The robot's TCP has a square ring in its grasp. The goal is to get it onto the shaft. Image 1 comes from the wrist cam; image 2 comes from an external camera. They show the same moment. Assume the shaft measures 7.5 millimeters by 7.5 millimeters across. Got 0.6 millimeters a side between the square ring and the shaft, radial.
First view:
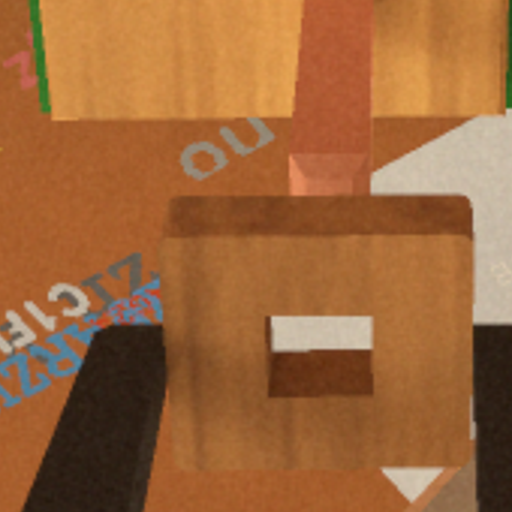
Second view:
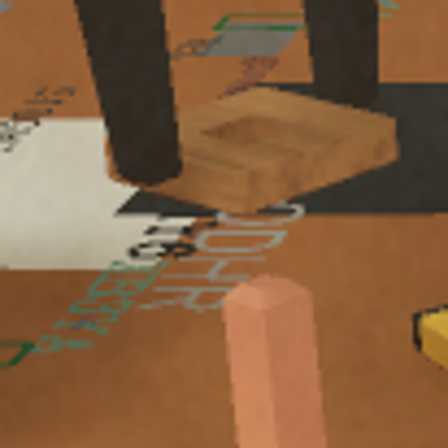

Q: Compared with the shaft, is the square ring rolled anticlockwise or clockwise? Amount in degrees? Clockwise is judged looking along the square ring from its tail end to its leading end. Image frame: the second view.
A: 0 degrees

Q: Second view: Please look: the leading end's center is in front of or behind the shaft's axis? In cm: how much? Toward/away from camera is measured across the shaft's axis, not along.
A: 0.00 cm

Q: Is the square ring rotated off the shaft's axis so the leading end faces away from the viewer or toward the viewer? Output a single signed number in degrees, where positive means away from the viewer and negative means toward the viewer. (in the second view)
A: 0

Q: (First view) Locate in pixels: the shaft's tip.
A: [329, 197]

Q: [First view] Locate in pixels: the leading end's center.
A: [322, 311]

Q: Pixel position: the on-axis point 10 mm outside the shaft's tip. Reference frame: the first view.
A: [324, 276]

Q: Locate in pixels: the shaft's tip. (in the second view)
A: [265, 281]

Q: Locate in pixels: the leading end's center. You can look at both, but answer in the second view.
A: [253, 169]

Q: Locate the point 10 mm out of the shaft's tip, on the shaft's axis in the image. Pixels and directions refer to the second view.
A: [257, 202]

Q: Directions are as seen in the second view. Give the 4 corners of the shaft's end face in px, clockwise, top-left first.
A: [240, 283], [267, 273], [290, 280], [263, 290]

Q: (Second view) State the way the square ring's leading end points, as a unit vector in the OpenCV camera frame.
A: [0.07, 0.95, 0.31]

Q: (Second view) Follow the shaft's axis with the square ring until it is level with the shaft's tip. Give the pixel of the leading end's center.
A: [264, 281]

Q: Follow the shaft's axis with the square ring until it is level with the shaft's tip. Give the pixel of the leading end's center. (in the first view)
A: [328, 196]

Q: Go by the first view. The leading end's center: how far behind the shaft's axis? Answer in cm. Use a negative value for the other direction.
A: -0.01

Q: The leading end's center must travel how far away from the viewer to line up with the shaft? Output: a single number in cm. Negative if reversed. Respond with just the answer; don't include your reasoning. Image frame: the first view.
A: 0.01
